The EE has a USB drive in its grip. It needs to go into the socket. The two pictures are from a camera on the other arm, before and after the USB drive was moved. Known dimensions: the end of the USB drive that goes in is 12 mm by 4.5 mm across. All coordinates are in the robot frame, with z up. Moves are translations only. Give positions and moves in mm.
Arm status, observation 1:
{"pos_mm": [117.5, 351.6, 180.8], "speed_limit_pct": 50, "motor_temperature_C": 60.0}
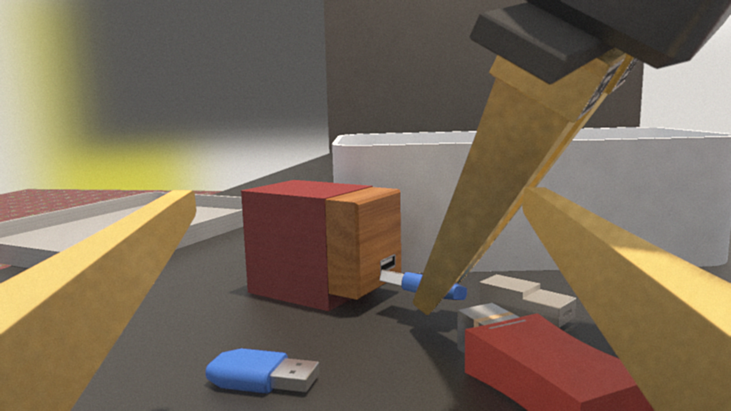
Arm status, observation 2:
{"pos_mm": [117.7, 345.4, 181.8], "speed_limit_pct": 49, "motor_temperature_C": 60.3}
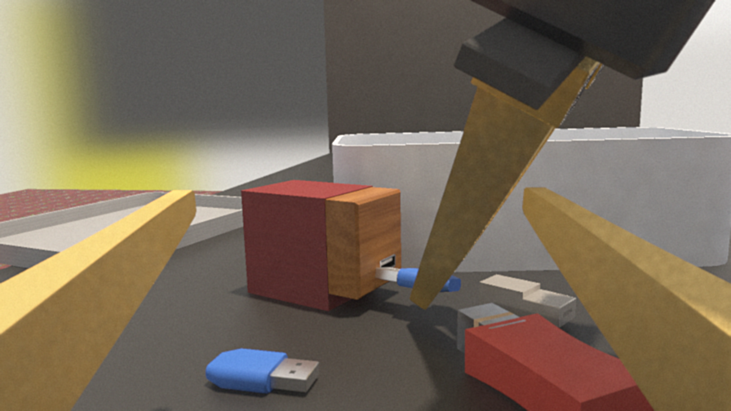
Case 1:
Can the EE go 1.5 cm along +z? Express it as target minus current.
[0.0, 0.0, 15.0]
